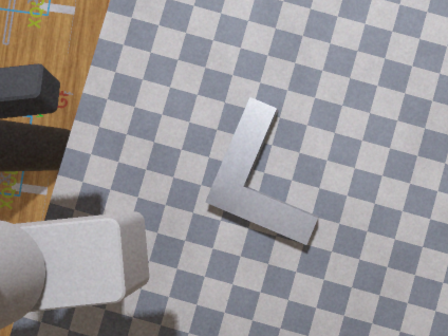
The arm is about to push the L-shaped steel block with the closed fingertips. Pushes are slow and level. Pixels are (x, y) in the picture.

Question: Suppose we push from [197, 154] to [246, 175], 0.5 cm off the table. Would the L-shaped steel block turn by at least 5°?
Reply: No

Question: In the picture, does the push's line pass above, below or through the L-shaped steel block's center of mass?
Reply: Through it

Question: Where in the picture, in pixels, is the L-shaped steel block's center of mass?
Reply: [256, 180]

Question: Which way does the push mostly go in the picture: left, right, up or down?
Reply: right
